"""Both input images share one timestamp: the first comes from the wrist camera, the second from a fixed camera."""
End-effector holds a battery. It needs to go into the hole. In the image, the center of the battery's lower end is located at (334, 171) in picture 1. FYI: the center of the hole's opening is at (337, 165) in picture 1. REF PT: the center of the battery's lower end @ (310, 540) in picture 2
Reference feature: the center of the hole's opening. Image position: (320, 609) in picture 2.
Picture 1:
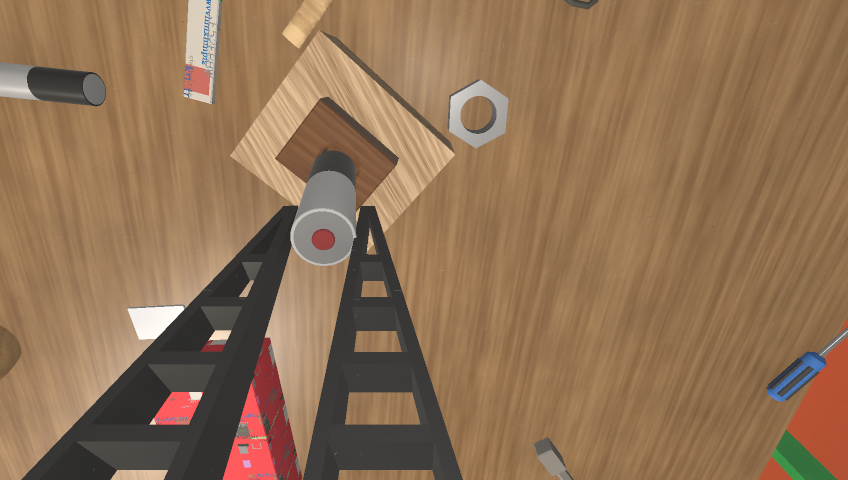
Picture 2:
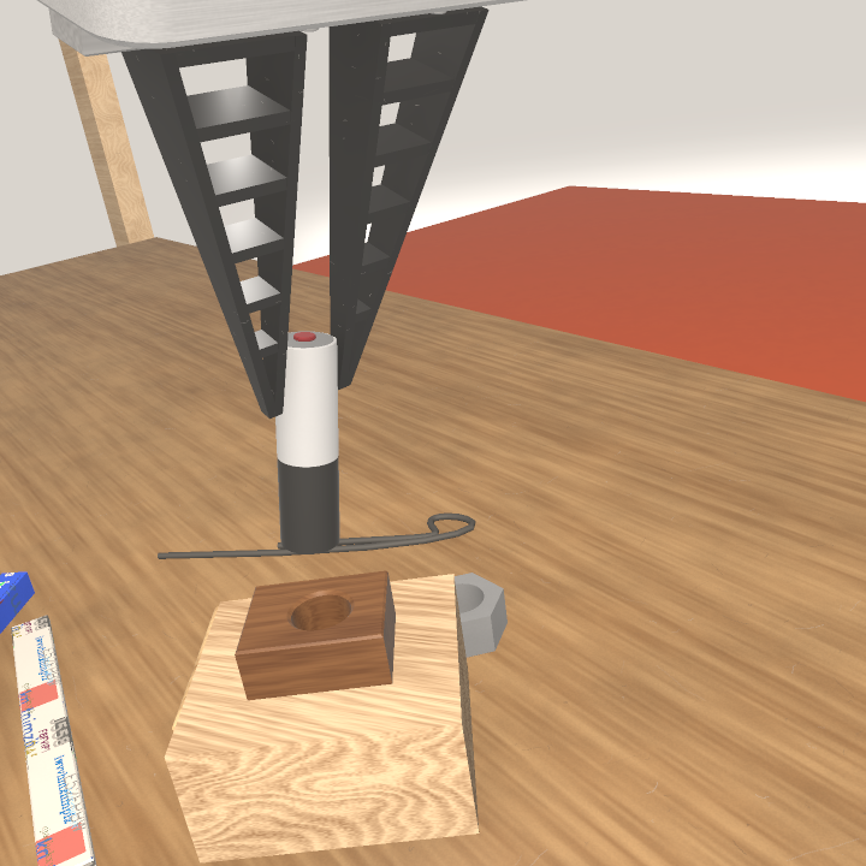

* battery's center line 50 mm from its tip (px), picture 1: (326, 217)
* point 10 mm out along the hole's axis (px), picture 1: (333, 170)
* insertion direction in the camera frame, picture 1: [0.00, -0.37, 0.93]
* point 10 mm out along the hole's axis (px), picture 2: (314, 583)
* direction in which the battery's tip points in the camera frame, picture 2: [-0.03, 0.93, 0.37]
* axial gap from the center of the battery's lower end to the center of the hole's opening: 23 mm
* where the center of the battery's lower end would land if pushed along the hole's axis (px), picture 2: (324, 602)
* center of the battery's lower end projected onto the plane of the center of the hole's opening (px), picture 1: (344, 161)
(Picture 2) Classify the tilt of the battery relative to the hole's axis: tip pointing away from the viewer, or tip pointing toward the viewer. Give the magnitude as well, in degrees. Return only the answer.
0 degrees
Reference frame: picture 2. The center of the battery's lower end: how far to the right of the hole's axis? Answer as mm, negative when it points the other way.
2
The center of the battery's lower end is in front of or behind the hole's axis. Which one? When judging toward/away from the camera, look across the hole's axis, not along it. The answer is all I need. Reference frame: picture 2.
behind
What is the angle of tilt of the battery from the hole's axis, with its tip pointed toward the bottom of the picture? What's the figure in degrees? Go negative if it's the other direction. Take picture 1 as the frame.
-4
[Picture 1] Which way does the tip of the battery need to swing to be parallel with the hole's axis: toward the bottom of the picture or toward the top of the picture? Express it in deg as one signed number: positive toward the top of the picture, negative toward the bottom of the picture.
-4
